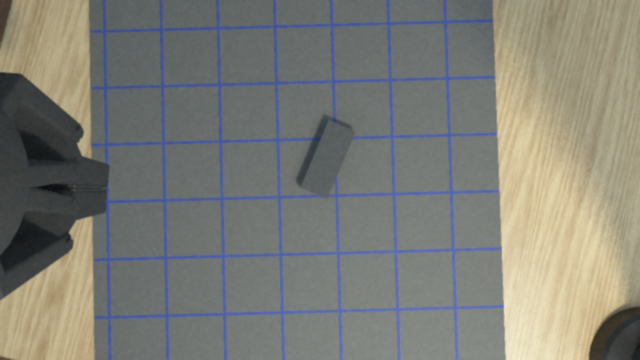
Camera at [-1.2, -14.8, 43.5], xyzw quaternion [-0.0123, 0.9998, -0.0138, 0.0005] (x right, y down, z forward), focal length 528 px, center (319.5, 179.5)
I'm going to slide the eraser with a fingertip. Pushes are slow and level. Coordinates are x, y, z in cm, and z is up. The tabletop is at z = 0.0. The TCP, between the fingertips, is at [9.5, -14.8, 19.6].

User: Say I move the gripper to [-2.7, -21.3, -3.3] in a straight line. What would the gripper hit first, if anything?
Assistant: The eraser
